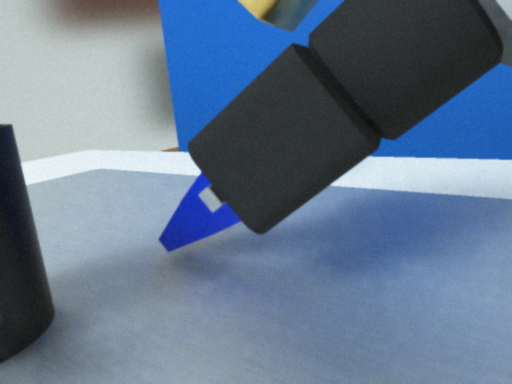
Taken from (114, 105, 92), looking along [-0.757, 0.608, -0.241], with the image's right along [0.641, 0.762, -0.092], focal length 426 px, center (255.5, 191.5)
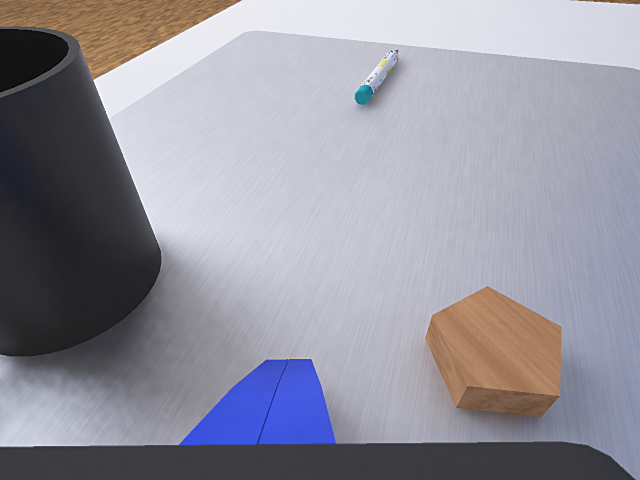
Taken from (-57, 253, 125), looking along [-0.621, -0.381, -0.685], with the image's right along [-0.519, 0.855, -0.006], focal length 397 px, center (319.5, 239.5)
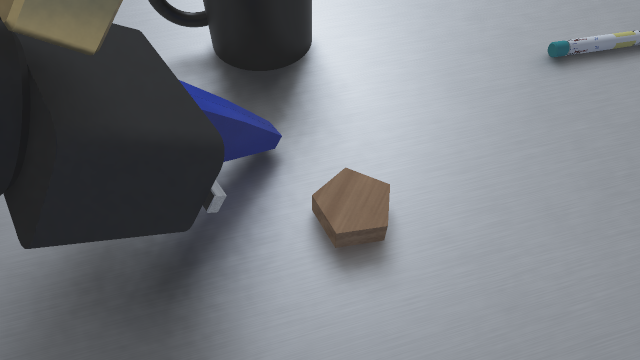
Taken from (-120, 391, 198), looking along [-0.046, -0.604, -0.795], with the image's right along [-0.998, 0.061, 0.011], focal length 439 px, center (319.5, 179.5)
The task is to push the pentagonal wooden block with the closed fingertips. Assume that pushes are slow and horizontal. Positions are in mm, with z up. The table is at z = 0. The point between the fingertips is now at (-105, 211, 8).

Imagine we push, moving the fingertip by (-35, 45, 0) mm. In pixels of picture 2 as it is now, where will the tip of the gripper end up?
(462, 352)

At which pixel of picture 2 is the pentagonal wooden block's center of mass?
(493, 350)

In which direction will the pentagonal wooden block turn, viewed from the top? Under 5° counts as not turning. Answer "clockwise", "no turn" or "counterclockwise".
no turn

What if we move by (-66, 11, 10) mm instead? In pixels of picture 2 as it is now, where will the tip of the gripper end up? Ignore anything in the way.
(405, 238)
